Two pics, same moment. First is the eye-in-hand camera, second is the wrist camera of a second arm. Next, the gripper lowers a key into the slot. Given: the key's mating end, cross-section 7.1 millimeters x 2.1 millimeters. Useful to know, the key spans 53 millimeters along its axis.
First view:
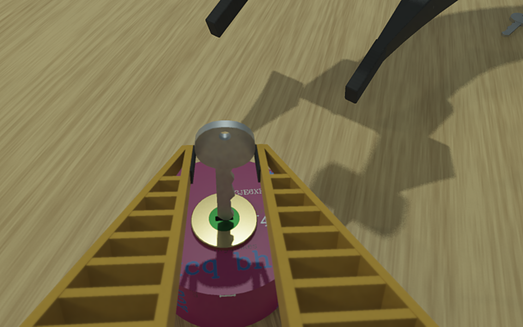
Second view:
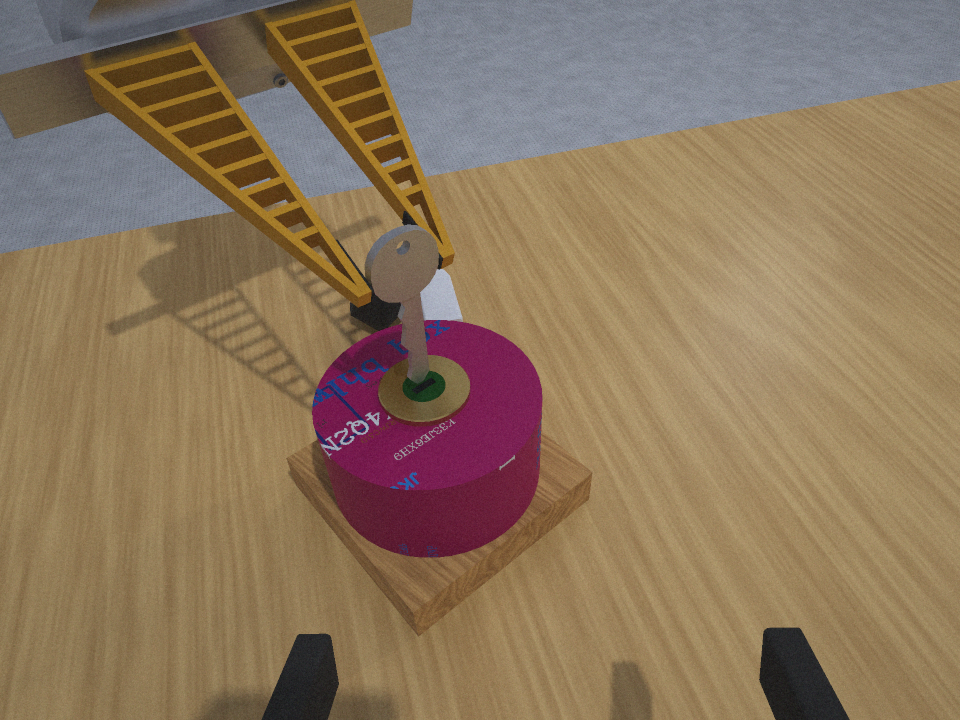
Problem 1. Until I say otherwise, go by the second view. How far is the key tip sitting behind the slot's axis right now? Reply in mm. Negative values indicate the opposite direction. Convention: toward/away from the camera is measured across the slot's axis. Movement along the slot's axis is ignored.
0.8
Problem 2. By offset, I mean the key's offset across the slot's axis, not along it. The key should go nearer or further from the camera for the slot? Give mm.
Nearer, 0.8 mm.
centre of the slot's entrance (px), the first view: (224, 218)
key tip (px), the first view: (226, 218)
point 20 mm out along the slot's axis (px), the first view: (223, 188)
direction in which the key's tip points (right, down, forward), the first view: [-0.05, 0.67, 0.74]
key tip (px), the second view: (418, 380)
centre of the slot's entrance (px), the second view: (424, 385)
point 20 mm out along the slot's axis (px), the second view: (417, 336)
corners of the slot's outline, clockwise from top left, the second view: (411, 389), (431, 377), (436, 382), (416, 394)
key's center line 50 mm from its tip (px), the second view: (399, 241)
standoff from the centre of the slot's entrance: 2.0 mm
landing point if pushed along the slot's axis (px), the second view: (419, 384)
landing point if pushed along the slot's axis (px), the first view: (226, 220)
